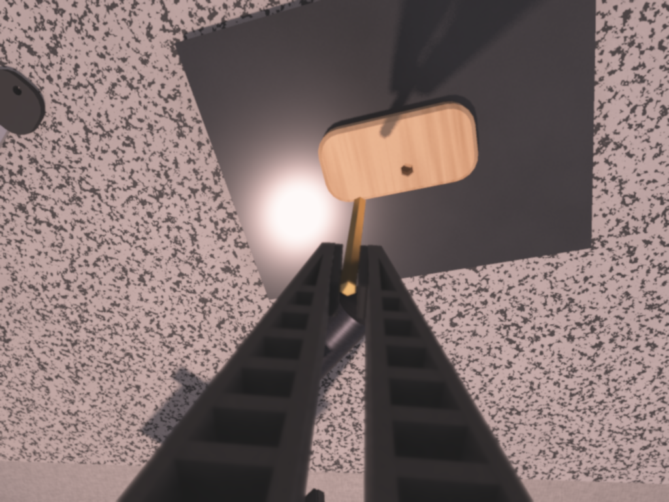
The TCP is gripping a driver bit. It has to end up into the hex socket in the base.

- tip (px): (359, 202)
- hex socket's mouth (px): (407, 169)
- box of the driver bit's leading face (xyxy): [353, 196, 365, 208]
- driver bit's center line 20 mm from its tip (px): (355, 230)
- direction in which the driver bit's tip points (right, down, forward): [0.10, -0.51, 0.86]
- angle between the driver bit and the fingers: 6°
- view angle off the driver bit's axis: 24°
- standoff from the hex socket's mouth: 36.5 mm
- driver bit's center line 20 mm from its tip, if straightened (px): (356, 226)
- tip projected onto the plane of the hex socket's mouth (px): (363, 171)
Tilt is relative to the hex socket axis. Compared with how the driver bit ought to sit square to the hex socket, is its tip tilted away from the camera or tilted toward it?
Toward it
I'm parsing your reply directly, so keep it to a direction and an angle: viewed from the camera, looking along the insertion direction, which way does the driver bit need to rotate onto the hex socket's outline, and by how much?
counterclockwise 16°
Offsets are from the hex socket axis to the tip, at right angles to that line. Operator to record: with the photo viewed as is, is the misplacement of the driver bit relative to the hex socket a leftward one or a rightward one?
Leftward
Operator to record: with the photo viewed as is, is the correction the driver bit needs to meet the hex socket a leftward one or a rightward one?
Rightward
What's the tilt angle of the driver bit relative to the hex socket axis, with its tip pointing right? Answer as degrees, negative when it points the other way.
1
